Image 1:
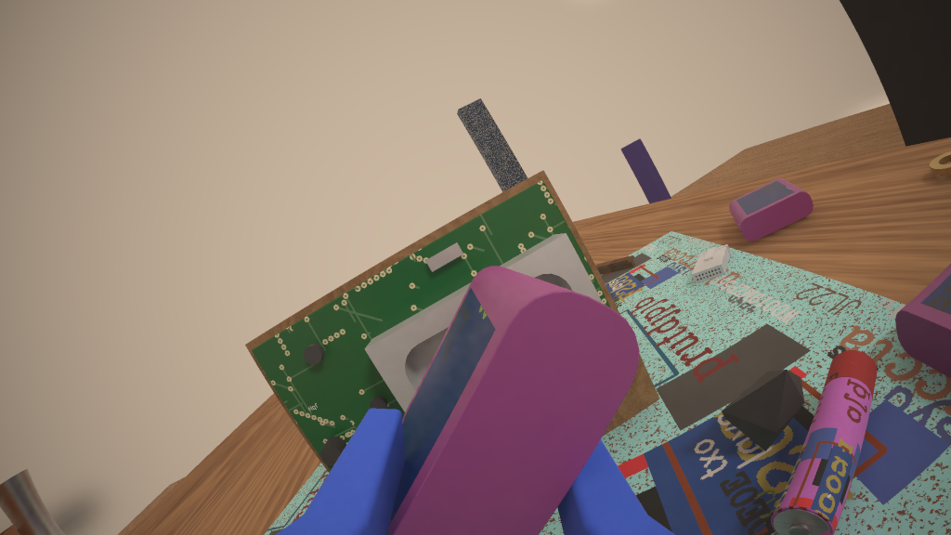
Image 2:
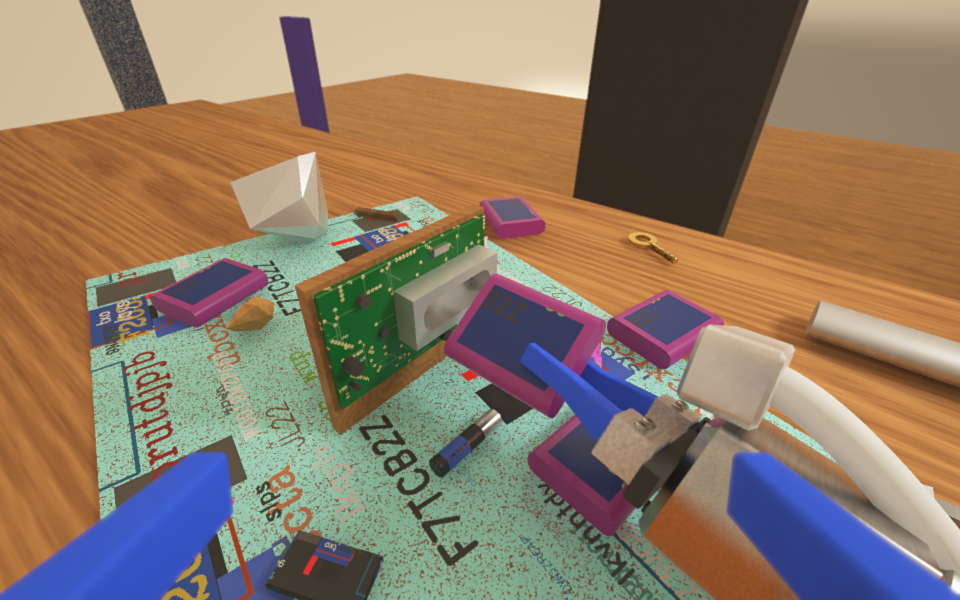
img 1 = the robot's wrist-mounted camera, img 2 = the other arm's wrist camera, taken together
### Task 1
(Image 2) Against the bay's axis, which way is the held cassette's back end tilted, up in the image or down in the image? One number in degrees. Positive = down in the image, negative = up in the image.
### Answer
0
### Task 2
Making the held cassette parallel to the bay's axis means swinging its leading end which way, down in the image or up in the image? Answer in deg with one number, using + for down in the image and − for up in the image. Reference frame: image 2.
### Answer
0
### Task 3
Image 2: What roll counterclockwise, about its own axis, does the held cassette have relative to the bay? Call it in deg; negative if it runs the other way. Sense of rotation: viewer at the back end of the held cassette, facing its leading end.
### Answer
33
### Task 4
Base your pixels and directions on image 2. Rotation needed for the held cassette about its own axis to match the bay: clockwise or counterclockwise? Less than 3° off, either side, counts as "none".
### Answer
clockwise
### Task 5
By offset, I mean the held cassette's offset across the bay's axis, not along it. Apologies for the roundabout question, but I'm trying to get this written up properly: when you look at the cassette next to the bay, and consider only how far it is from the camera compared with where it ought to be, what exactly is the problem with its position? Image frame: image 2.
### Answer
It's too close to the camera
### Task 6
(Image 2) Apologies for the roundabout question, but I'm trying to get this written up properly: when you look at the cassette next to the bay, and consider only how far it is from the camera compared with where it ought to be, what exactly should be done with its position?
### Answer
Move it farther from the camera
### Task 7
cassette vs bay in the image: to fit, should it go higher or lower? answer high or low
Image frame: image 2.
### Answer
high
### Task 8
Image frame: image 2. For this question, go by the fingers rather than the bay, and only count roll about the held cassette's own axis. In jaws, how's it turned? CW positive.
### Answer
+27°
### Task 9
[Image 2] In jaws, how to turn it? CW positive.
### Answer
-27°
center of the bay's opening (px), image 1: (492, 339)
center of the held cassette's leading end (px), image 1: (465, 362)
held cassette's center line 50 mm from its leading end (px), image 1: (481, 460)
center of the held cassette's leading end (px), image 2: (473, 314)
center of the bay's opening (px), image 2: (459, 299)
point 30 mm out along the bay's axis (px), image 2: (503, 321)
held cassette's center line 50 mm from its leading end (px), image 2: (557, 358)
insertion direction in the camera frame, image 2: [-0.76, -0.38, 0.52]
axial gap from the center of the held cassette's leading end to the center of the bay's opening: 17.3 mm
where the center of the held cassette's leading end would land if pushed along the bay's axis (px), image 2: (448, 302)
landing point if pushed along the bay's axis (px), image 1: (462, 346)
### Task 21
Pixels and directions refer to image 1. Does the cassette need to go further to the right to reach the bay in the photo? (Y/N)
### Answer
Y
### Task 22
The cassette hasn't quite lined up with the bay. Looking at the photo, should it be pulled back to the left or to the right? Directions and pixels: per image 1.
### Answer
It should be pulled back to the right.
